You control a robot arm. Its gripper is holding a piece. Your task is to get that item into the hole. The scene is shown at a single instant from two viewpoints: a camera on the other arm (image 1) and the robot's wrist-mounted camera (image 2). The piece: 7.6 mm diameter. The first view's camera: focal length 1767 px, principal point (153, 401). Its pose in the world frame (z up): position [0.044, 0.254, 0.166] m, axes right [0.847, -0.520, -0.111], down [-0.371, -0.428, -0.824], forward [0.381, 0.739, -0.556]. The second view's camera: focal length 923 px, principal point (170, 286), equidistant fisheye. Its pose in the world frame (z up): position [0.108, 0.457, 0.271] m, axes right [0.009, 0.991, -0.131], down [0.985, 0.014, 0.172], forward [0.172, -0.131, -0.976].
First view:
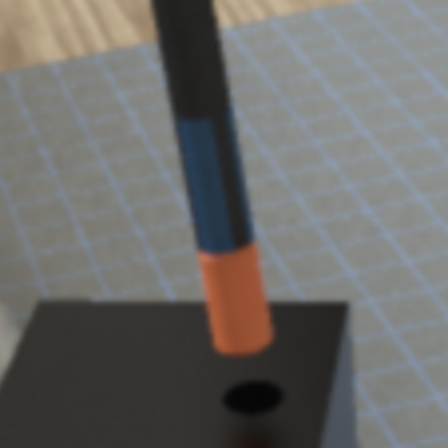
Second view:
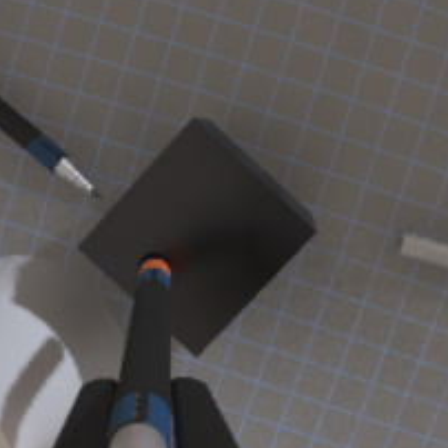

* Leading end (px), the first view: (244, 346)
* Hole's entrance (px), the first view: (253, 397)
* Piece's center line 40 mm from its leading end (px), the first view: (191, 53)
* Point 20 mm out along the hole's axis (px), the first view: (240, 267)
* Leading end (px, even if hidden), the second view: (154, 273)
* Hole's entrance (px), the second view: (154, 267)
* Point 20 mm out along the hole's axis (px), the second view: (141, 280)
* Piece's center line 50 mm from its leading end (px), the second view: (151, 310)
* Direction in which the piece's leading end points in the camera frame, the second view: [0.00, -0.17, 0.99]
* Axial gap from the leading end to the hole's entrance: 7.3 mm
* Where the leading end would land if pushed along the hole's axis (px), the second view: (159, 268)
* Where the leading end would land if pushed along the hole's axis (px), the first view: (249, 392)
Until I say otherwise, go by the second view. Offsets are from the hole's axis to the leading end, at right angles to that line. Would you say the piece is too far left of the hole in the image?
No
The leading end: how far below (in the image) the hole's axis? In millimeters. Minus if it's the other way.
0.2
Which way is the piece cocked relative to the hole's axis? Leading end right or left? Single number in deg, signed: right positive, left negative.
-7.7
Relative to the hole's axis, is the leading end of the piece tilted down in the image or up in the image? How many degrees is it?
Down, 0.4°
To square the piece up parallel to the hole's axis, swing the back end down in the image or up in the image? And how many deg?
Down, 0.4°
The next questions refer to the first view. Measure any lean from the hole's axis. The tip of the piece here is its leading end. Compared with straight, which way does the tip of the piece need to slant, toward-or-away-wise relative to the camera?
Away from the camera
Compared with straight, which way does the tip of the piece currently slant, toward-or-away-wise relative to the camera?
Toward the camera
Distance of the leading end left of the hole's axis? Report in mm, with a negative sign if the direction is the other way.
0.5
